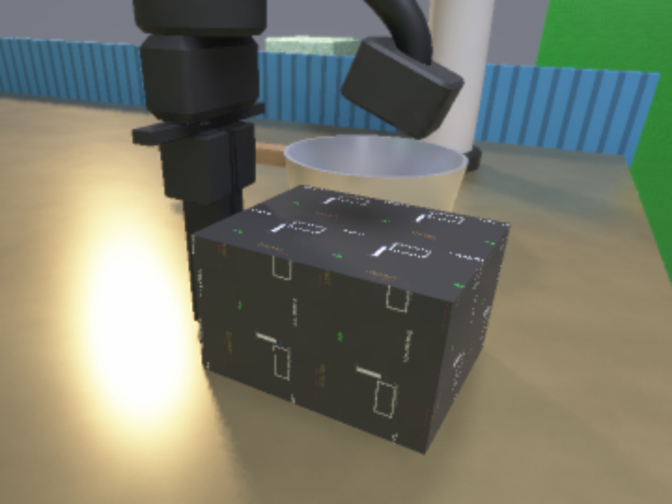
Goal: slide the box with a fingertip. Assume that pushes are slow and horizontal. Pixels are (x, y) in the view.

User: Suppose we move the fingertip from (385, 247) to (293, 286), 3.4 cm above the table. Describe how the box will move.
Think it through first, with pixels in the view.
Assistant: In the view, it goes mostly left.
The center of mass is at (352, 297).
The push's line passes above the center of mass.
Pushing left, above the center of mass, turns it counterclockwise.
Answer: It slides, and turns counterclockwise by about 30° (seen from above).
